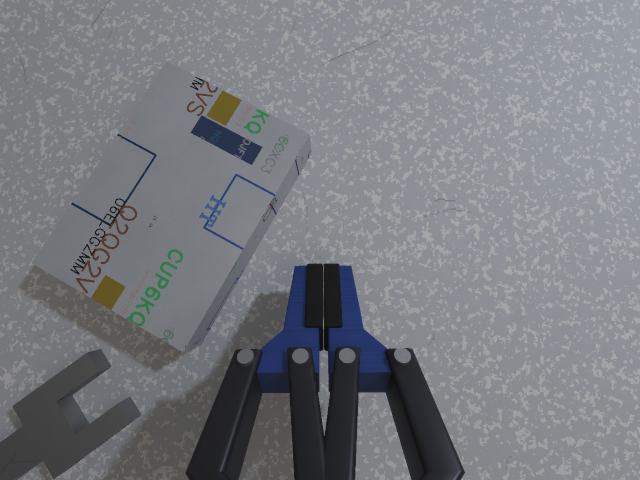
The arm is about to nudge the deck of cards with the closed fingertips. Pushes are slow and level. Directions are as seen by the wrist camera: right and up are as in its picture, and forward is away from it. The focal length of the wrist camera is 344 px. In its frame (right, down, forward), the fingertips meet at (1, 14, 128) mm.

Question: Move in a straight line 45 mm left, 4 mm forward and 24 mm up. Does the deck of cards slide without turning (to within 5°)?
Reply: Yes.

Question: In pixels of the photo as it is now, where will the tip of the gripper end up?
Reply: (205, 213)

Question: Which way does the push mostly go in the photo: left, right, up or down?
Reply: left

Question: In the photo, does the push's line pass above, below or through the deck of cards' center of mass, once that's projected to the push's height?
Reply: Through it

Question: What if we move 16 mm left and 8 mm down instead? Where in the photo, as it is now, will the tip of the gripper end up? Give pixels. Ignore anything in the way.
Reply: (281, 298)

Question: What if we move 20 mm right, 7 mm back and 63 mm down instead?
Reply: (380, 457)
